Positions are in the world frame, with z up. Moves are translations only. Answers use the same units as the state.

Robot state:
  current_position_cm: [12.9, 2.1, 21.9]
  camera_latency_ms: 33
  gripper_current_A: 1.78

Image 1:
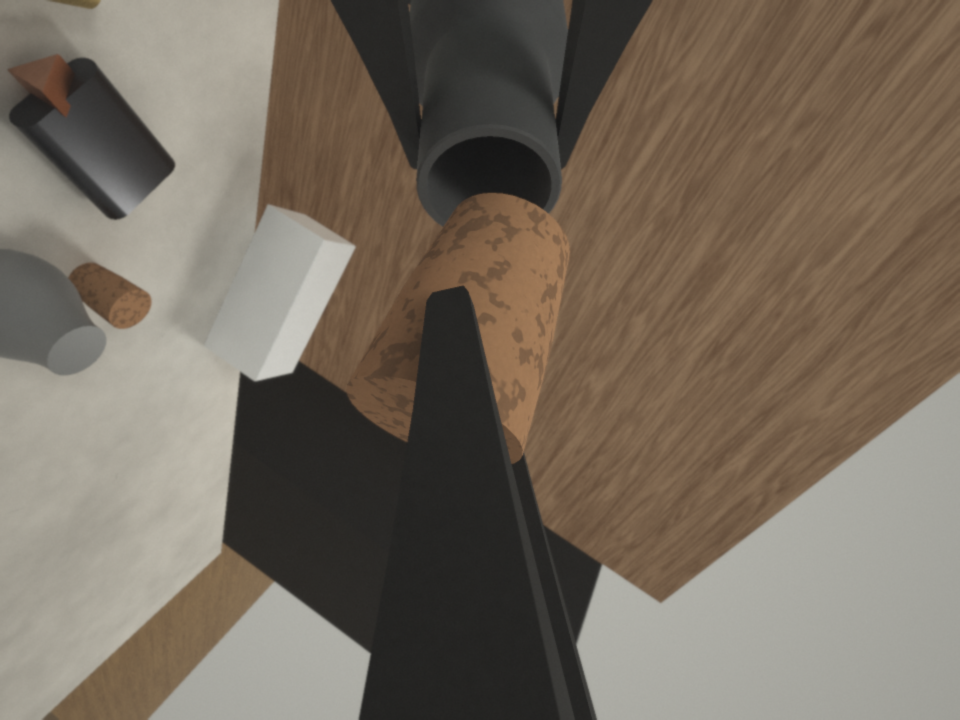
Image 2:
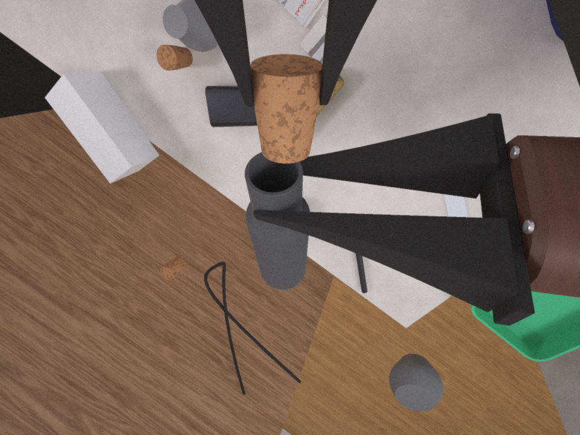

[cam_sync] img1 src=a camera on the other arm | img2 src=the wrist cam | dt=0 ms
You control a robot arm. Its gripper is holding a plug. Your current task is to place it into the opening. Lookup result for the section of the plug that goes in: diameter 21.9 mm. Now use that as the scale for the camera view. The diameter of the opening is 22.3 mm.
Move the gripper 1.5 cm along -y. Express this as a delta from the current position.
[0.0, -1.5, 0.0]
